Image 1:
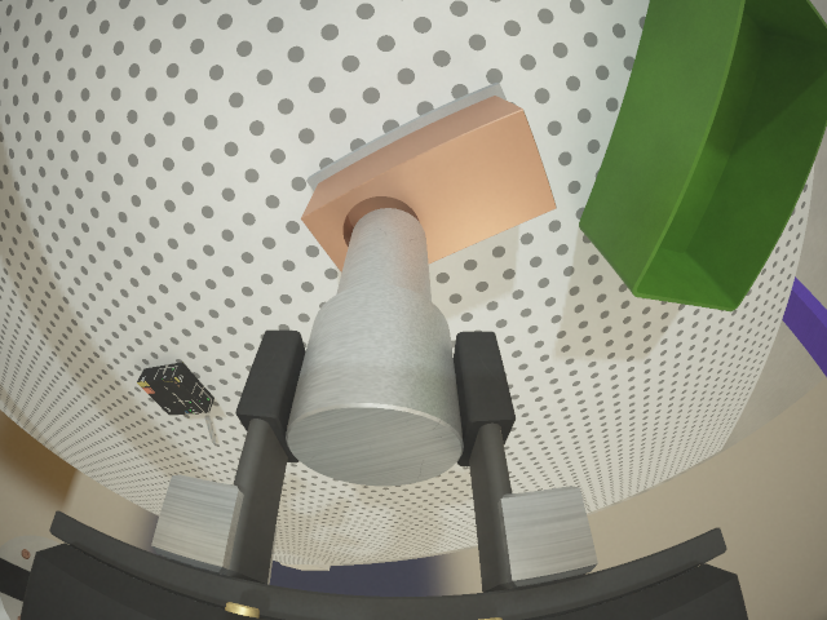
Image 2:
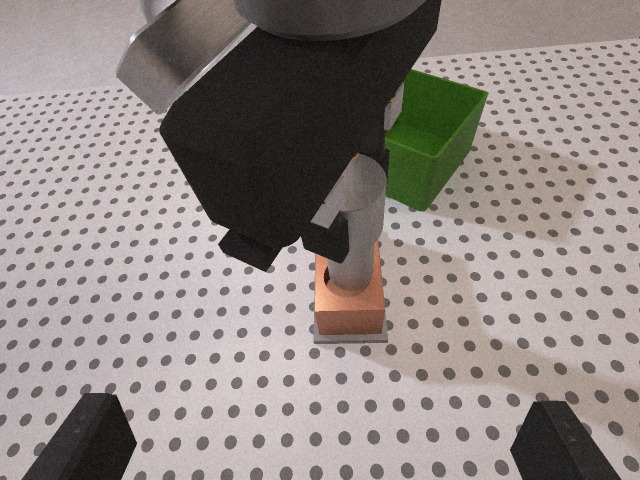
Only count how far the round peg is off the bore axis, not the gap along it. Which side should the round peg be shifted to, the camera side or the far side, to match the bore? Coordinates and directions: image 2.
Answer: The camera side, 1.5 mm.
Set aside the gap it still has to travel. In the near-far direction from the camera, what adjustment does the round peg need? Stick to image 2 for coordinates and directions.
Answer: Move it nearer the camera.
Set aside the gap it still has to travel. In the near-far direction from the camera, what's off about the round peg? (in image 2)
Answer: It's too far from the camera.
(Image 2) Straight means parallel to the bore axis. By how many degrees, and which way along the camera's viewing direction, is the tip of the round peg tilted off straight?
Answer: 2° away from the camera
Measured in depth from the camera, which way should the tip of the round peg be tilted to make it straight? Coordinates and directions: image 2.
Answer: Toward the camera
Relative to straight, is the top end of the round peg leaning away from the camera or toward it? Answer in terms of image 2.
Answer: It leans 2 degrees toward the camera.
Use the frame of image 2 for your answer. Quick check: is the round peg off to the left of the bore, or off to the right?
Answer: It's off to the right.
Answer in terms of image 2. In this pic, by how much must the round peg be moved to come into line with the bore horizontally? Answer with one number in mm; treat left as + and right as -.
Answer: +2.9 mm
